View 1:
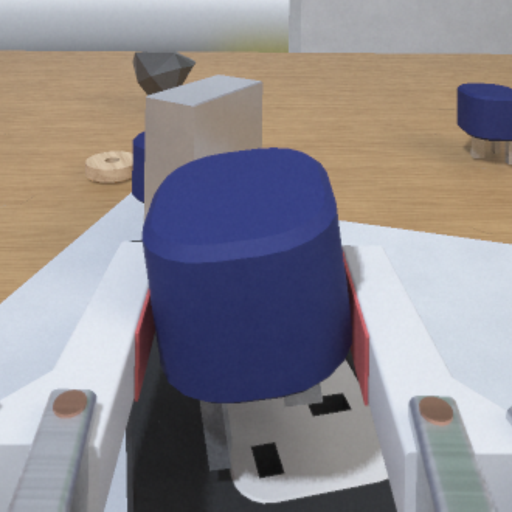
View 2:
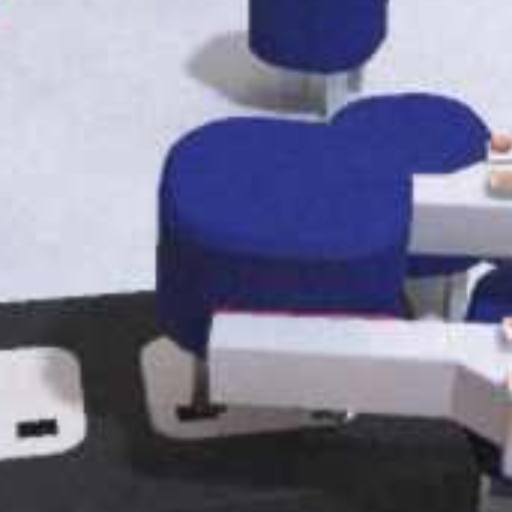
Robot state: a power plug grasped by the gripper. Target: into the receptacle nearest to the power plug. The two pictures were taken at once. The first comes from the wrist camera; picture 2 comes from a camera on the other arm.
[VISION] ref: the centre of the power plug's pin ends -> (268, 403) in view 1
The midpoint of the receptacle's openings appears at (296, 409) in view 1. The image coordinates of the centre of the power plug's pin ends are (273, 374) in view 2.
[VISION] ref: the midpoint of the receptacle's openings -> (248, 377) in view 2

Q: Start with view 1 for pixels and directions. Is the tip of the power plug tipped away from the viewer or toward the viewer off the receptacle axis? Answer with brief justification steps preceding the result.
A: Tip at (268, 403)
30 mm back along its center line: (249, 267)
If it were straight, that would be at (270, 262)
The difference has a component of 4.7 px toward the viewer
At about 2.55 px/mm, that's 4.7 / 2.55 = 1.8 mm
Its top leans asin(1.8 / 30) = 3° that way, so its tip points away from the viewer
Answer: Away

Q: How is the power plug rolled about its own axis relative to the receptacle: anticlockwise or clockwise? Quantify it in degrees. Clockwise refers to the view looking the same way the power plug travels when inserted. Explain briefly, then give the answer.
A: Across its tip, its midline runs from (214, 410) to (321, 396)
Matched to the receptacle, that would run from (215, 420) to (319, 386)
So it's rolled about 13° clockwise
Answer: Clockwise, 13 deg

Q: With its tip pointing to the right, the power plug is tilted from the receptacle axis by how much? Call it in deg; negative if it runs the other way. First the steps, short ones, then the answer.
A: Tip at (268, 403)
30 mm back along its center line: (249, 267)
If it were straight, that would be at (270, 262)
The difference has a component of 20.4 px to the left
At about 4.74 px/mm, that's 20.4 / 4.74 = 4.3 mm
Its top leans asin(4.3 / 30) = 8° that way, so its tip points to the right
Answer: +8

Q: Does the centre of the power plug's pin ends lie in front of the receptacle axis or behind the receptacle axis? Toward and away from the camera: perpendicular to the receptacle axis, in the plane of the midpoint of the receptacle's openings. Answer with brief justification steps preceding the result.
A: View 1: tip at (268, 403), receptacle at (296, 409)
View 2: tip at (273, 374), receptacle at (248, 377)
Let g be the gap along the axis, d the offset away from view 1's camera, and s the offset to the right in view 1
s ≈ -6.1 mm
In view 1 it looks 0.6 mm out along the axis: 0.79 g + 0.62 d + 0.01 s = 0.6
In view 2 it looks 4.8 mm across the axis (right is positive): -0.99 d + 0.14 s = 4.8
Solving: g = 5.3 mm, d = -5.7 mm
Answer: In front
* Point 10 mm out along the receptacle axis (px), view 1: (297, 364)
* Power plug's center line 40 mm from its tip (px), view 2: (286, 209)
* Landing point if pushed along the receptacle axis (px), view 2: (273, 398)
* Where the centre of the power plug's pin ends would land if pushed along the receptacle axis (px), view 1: (267, 428)

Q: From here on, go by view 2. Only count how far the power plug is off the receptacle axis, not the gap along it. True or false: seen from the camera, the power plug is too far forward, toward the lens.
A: True

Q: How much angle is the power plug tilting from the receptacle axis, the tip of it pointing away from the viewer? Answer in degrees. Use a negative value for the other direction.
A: +9

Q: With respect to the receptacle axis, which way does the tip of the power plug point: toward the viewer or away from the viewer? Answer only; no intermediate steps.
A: Away
